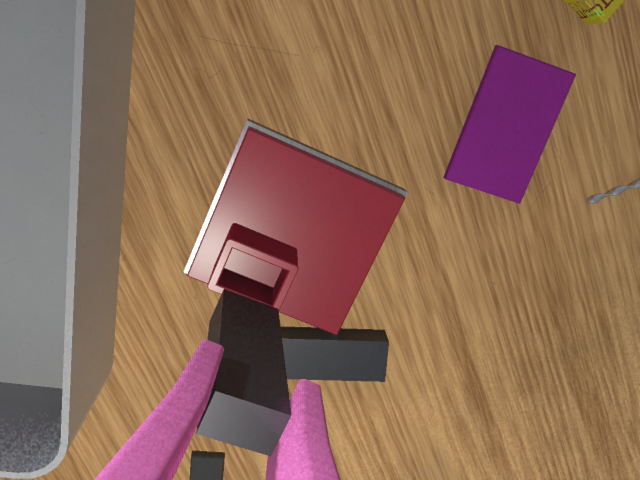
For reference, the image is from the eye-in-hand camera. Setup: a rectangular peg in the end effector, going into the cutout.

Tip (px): (244, 314)
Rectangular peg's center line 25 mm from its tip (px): (244, 351)
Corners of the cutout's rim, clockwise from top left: (232, 248), (288, 271), (272, 306), (217, 284)
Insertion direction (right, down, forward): [-0.05, -0.30, 0.95]
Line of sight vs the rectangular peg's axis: 25 deg
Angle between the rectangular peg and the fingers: 6 deg
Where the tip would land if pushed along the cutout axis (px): (248, 287)
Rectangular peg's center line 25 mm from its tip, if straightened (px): (238, 349)

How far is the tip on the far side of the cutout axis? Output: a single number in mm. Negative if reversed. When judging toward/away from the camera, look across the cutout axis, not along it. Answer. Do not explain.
3.9

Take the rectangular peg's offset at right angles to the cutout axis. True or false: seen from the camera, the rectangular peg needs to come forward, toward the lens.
True

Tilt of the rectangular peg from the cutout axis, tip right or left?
Left

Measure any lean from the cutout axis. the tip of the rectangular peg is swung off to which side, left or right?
left

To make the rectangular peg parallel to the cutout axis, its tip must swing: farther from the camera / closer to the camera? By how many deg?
1 deg farther
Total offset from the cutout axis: 4.0 mm
